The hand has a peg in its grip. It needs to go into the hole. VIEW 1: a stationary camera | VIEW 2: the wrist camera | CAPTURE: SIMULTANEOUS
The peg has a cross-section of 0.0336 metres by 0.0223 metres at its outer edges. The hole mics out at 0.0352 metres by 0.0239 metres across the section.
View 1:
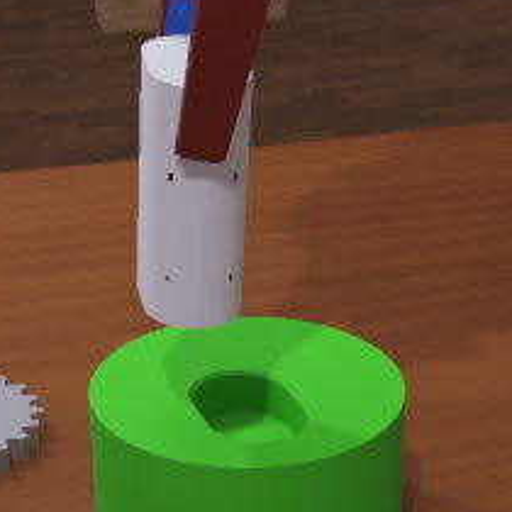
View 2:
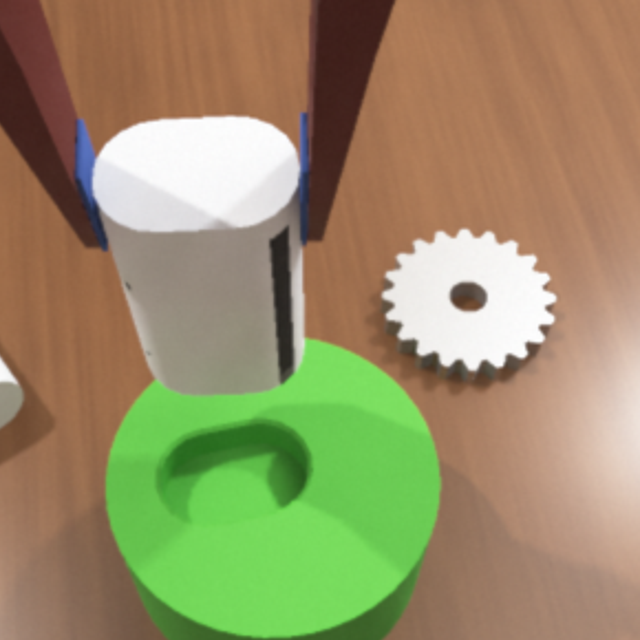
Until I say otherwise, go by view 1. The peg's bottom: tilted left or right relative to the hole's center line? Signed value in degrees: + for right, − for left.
-3
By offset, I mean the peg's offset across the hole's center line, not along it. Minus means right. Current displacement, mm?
14 mm
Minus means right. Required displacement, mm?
-14 mm
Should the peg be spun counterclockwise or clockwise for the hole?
Counterclockwise
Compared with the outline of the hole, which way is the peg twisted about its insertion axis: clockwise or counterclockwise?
It's twisted clockwise.
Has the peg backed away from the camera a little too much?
No
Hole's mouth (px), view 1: [249, 404]
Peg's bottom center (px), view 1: [188, 295]
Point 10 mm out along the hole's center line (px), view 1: [249, 368]
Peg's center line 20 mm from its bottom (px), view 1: [191, 216]
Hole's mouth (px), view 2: [234, 471]
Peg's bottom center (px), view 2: [225, 348]
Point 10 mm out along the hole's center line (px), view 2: [231, 451]
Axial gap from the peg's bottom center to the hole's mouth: 31 mm
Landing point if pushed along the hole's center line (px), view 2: [233, 418]
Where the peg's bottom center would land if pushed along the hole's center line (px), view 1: [192, 410]
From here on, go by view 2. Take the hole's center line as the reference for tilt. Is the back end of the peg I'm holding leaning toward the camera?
Yes.
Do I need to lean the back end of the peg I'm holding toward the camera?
No.
